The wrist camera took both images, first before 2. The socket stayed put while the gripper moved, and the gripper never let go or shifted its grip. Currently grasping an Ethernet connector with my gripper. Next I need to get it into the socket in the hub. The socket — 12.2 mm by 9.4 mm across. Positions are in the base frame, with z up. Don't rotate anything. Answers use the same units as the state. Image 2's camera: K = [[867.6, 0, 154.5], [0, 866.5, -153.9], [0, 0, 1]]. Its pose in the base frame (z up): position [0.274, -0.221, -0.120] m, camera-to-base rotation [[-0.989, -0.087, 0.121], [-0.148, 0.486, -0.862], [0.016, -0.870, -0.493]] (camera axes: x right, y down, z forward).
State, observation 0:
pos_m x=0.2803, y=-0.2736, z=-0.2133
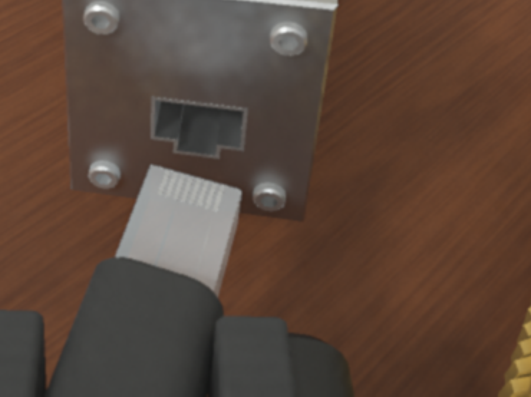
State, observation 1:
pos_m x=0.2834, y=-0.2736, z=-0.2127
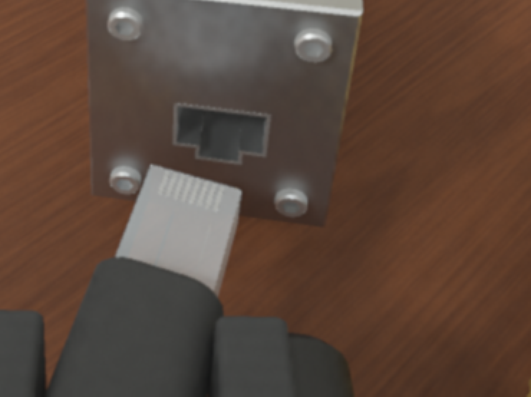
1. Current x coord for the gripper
0.2834
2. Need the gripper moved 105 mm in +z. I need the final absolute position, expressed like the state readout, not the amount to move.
x=0.2834, y=-0.2736, z=-0.1077
